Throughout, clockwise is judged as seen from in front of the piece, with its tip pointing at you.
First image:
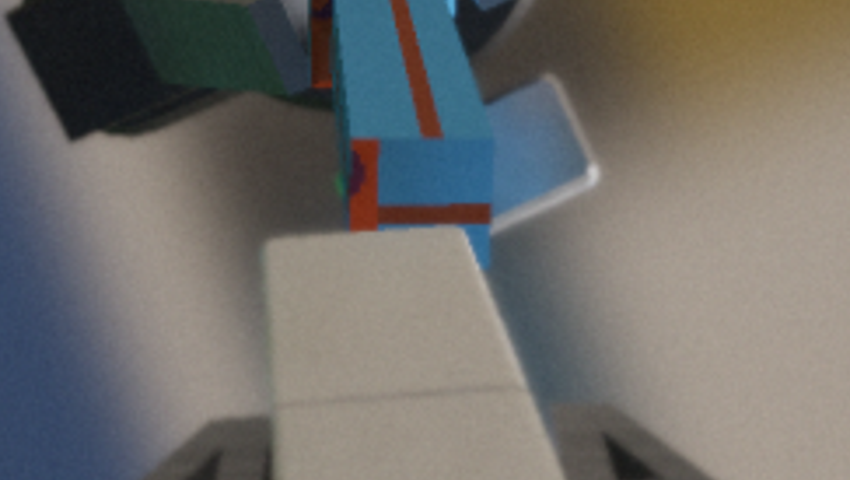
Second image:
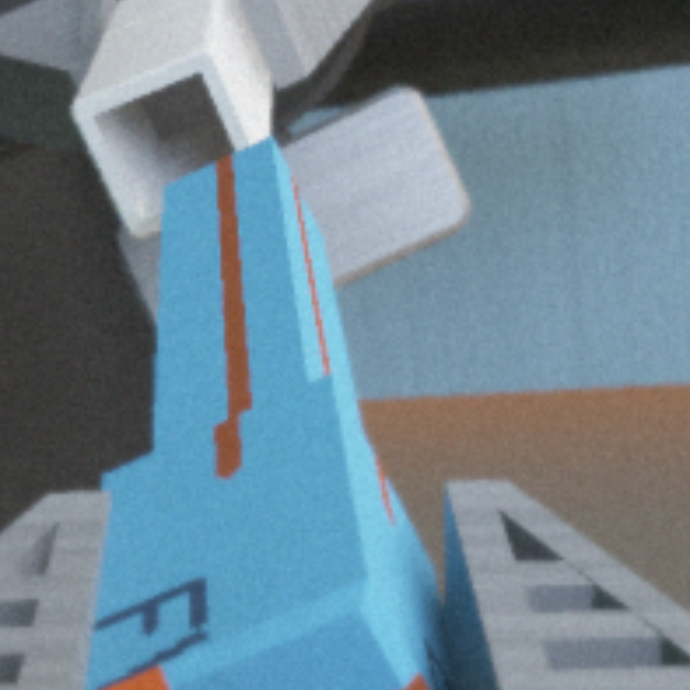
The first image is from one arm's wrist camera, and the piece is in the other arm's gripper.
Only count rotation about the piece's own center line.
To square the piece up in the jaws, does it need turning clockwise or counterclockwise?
Counterclockwise
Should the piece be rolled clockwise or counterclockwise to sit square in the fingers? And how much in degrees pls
Counterclockwise, 24°
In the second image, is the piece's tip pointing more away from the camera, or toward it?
Away
